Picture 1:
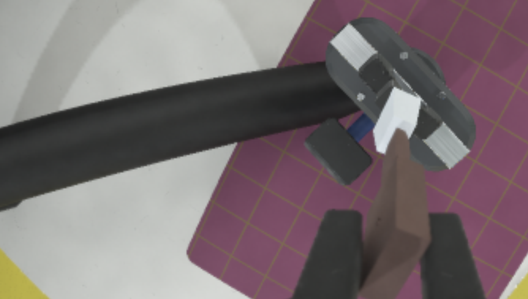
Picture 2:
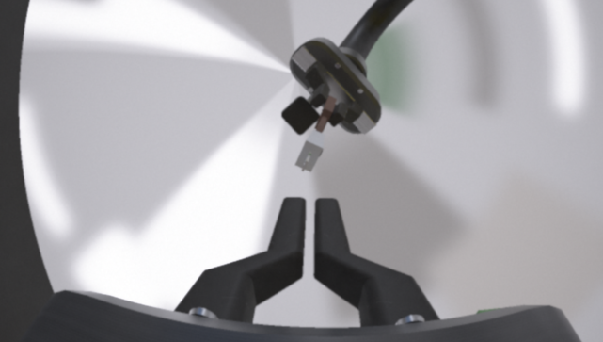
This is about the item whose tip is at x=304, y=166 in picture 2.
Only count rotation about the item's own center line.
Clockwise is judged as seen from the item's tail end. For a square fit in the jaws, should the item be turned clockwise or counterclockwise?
counterclockwise
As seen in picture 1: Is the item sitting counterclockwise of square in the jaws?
no
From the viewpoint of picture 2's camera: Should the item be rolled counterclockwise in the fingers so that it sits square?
no
